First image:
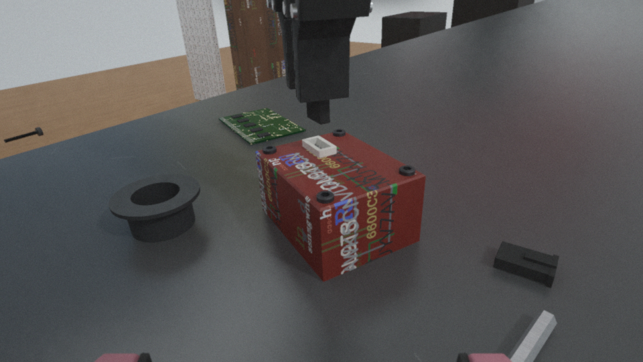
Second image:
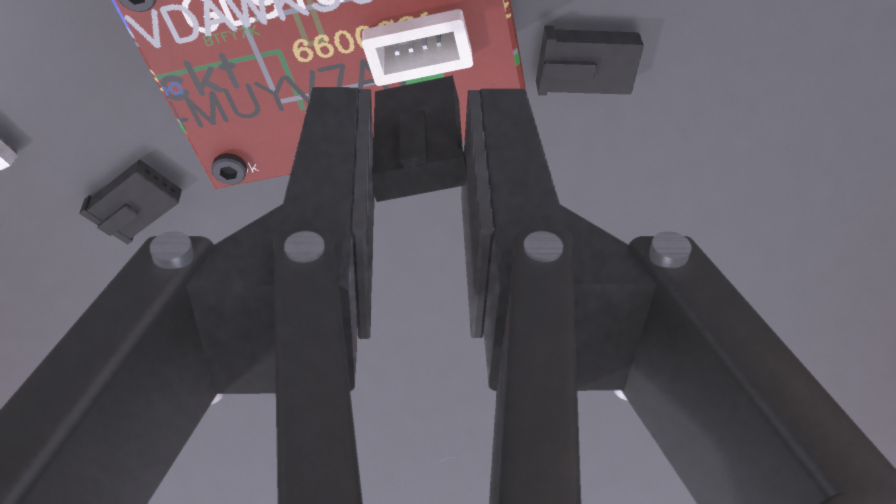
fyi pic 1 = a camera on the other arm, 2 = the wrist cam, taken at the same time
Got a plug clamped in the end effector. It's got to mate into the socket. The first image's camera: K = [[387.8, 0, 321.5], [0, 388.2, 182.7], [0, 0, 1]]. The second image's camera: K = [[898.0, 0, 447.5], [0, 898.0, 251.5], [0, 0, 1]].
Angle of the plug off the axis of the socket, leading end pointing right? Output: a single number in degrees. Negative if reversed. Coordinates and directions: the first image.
0
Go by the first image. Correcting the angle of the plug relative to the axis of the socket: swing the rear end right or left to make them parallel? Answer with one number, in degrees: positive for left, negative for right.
0
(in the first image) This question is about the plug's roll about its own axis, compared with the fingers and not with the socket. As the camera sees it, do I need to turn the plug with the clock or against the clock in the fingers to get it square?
with
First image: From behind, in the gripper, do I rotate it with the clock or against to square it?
with
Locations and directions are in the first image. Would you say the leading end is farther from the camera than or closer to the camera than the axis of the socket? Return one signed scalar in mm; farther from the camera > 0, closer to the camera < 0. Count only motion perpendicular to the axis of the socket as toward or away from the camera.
-0.3
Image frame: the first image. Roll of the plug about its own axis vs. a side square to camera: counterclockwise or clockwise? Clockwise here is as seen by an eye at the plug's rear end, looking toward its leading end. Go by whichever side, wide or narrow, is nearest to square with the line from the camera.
counterclockwise
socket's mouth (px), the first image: (318, 143)
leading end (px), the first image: (318, 120)
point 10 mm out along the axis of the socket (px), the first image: (317, 123)
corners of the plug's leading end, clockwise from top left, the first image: (307, 117), (316, 115), (330, 122), (320, 125)
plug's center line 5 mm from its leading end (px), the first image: (317, 109)
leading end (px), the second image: (417, 94)
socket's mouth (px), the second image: (418, 53)
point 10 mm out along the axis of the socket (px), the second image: (418, 87)
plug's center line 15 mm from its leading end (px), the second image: (418, 152)
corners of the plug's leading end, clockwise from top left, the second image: (374, 90), (452, 74), (459, 98), (382, 114)
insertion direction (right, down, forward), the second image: [-0.04, -0.72, 0.70]
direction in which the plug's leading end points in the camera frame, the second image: [-0.04, -0.71, 0.70]
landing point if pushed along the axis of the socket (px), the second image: (416, 54)
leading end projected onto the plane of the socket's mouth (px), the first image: (319, 143)
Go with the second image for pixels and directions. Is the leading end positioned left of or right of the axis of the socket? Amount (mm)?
0.3 mm left
